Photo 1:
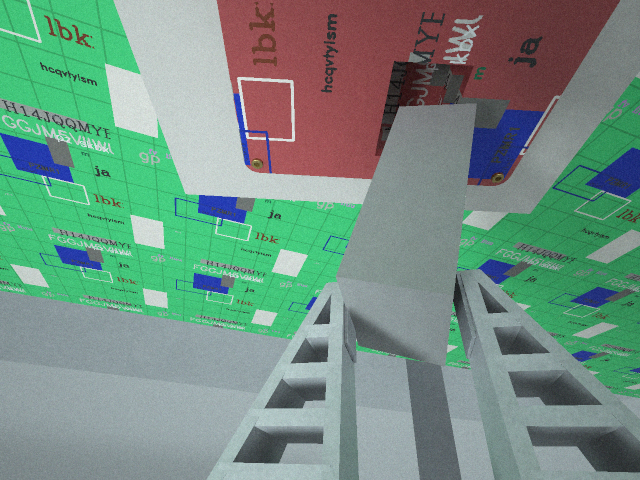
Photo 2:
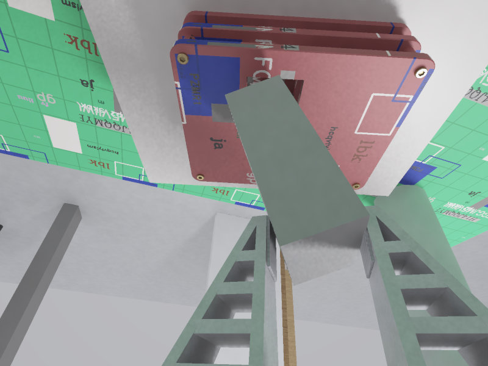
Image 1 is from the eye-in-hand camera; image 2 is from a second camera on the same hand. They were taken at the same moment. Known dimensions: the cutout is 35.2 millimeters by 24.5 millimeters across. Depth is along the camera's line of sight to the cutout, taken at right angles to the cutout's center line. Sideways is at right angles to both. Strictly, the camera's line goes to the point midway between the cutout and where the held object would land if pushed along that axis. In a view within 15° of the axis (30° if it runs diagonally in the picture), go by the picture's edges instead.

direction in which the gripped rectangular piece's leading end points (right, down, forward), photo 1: [0.33, -0.75, 0.57]
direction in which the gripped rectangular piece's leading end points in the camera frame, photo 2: [-0.25, -0.74, 0.62]
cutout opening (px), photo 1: (418, 116)
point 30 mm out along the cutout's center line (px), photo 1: (433, 172)
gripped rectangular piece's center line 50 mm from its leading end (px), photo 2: (303, 210)
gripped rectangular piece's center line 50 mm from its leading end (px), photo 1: (408, 269)
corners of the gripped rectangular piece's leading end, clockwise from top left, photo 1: (399, 106), (476, 103), (466, 190), (403, 187)
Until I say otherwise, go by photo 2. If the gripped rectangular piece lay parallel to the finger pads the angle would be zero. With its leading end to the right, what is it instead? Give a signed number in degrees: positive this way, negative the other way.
-17
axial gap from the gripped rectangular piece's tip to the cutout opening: 11.5 mm
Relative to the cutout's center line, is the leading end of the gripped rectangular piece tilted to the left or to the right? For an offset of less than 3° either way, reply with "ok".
left
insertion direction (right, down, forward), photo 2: [0.04, -0.78, 0.63]
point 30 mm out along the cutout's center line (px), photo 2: (271, 158)
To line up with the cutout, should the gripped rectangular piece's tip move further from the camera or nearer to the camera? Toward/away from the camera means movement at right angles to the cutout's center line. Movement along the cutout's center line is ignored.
further
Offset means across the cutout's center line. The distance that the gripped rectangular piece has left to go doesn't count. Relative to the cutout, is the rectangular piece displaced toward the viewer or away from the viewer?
Toward the viewer
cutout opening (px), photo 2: (271, 112)
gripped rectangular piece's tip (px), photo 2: (260, 117)
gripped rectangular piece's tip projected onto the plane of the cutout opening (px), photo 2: (260, 101)
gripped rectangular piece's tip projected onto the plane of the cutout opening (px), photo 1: (429, 131)
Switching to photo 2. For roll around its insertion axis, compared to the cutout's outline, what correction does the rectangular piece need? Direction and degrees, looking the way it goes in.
Clockwise 16°
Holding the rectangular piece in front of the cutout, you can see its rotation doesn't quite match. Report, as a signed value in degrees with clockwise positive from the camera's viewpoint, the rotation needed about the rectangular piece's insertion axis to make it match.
+16 degrees
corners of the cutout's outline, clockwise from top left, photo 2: (246, 76), (304, 80), (290, 141), (244, 138)
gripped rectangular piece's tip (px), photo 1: (435, 151)
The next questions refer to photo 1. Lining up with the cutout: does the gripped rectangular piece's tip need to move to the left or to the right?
left
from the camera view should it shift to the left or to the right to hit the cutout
to the left
